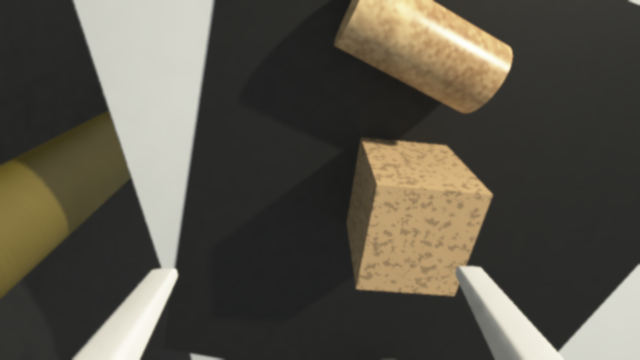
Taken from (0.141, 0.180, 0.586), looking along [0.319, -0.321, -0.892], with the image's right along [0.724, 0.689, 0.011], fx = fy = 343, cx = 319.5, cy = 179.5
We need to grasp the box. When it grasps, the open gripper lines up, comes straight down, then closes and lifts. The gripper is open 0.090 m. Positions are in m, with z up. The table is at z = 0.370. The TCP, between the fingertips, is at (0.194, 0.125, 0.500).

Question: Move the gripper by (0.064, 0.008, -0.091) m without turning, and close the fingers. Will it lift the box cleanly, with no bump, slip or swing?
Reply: Yes

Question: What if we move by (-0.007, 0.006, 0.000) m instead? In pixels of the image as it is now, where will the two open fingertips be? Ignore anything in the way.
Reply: (169, 249) and (459, 247)

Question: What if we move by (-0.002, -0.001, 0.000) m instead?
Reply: (170, 272) and (449, 269)
